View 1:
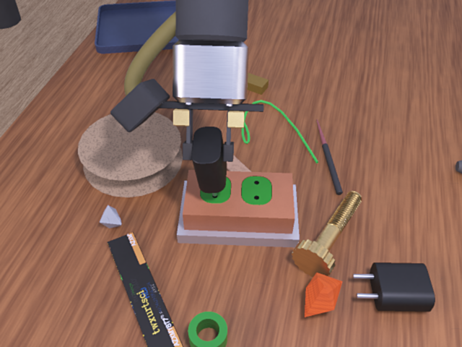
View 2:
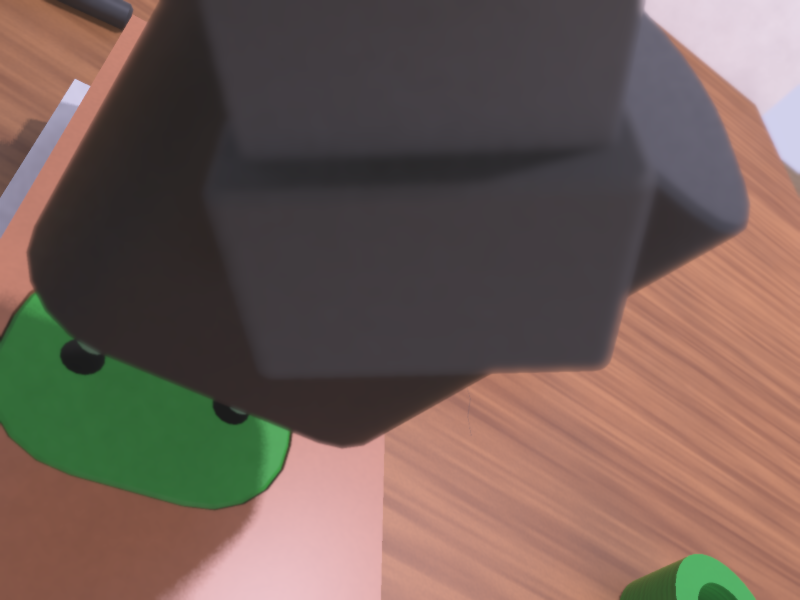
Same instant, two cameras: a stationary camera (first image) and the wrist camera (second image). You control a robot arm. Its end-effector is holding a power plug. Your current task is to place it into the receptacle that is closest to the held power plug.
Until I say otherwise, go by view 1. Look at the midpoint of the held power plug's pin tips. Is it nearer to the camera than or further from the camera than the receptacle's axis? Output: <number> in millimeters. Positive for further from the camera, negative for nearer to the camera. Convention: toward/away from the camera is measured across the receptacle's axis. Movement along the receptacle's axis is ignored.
0

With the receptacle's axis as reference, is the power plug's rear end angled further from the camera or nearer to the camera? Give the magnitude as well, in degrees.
Nearer, 5°

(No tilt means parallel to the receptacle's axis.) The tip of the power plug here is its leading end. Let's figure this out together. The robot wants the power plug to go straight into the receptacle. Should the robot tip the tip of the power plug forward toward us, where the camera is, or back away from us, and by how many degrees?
Forward toward us, 5 degrees.
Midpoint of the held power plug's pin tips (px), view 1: (215, 186)
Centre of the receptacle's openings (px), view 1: (215, 188)
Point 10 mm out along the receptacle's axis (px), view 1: (215, 181)
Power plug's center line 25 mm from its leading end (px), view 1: (212, 170)
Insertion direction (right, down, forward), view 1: [-0.01, 0.68, 0.74]
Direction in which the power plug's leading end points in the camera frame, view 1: [0.10, 0.60, 0.79]
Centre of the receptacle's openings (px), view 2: (160, 382)
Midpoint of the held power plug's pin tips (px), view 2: (170, 370)
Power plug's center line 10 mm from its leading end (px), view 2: (207, 335)
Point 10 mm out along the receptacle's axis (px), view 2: (189, 339)
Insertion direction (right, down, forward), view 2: [-0.54, 0.58, 0.61]
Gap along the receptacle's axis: 3 mm
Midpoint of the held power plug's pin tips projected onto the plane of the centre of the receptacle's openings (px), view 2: (161, 383)
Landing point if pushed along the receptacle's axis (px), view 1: (215, 188)

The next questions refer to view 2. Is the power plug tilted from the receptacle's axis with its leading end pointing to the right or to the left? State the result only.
Left

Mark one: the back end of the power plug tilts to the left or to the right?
right
